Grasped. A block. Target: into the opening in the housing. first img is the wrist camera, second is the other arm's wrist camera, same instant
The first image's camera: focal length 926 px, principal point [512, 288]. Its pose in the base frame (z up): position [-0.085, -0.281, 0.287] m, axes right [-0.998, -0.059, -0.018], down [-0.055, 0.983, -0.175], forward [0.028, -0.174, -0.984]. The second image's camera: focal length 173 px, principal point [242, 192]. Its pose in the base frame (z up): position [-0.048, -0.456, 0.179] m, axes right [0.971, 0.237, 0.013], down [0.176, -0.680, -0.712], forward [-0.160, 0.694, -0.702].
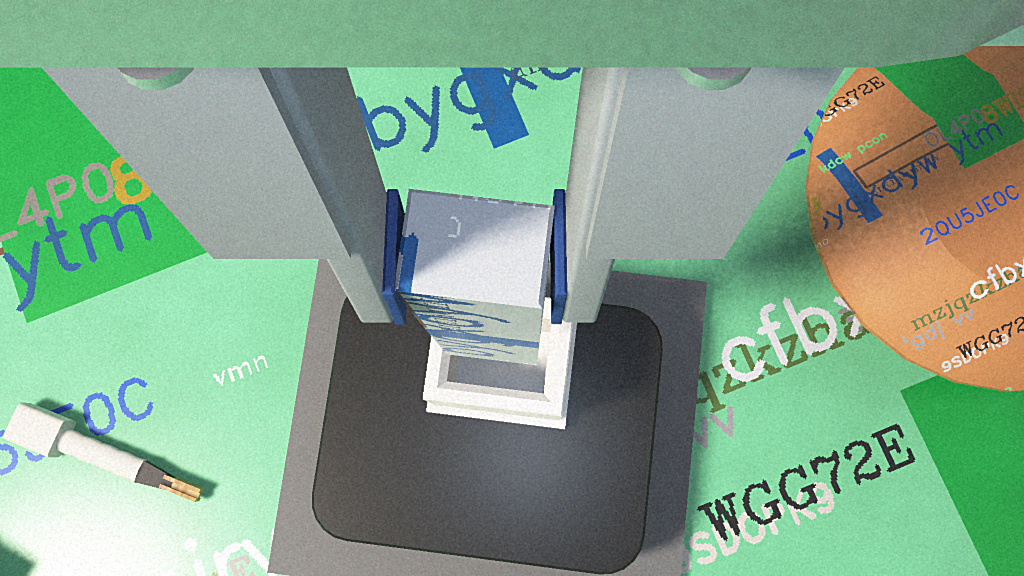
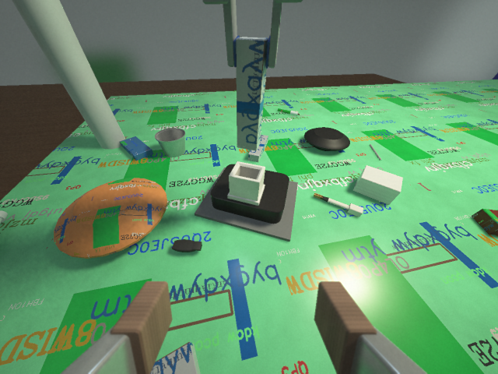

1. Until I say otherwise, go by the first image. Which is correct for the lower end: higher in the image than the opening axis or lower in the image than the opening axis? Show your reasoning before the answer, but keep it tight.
Lower end at [495, 328], opening at [499, 349]
Gap along the axis ≈ 31.2 mm
Pushed straight in, it lands at [500, 345]
Its miss has a component of 4.4 px up in the image
Scale that way ≈ 4.06 px/mm
Offset = 4.4 / 4.06 = 1.1 mm
Answer: higher

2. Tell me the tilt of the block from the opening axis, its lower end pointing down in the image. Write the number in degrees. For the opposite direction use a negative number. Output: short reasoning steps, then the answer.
Lower end at [495, 328]
50 mm back along its center line: [484, 286]
If it were straight, that would be at [484, 286]
The difference has a component of 0.0 px down in the image
At about 6.18 px/mm, that's 0.0 / 6.18 = 0.0 mm
Its top leans asin(0.0 / 50) = 0° that way
Answer: 0

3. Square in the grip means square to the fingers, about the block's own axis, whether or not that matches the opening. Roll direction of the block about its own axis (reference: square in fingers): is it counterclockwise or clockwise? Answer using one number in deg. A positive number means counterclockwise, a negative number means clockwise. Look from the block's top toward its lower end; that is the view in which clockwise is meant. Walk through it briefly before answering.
Across its lower end, its midline runs from [453, 323] to [538, 333]
Square in the fingers, that would run from [453, 328] to [538, 328]
So it's rolled about 7° clockwise
Answer: -7
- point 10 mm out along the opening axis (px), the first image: [498, 344]
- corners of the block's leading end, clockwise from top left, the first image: [457, 294], [541, 304], [534, 362], [449, 352]
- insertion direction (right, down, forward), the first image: [0.02, 0.18, 0.98]
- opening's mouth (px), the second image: [247, 171]
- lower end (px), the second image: [248, 146]
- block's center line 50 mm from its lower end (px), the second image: [251, 88]
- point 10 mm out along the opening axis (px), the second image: [248, 163]
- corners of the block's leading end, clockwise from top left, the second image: [241, 141], [258, 144], [255, 150], [237, 147]
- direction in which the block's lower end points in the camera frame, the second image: [-0.01, 0.71, 0.70]
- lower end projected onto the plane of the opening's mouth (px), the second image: [247, 171]
